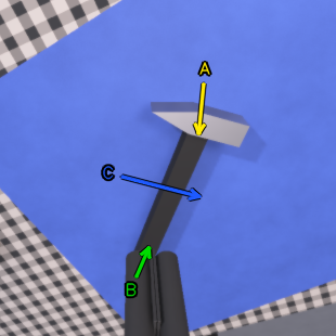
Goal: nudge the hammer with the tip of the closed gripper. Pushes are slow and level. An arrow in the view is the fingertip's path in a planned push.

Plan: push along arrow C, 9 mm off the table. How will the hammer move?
It slides, and turns counterclockwise by about 35° (seen from above).
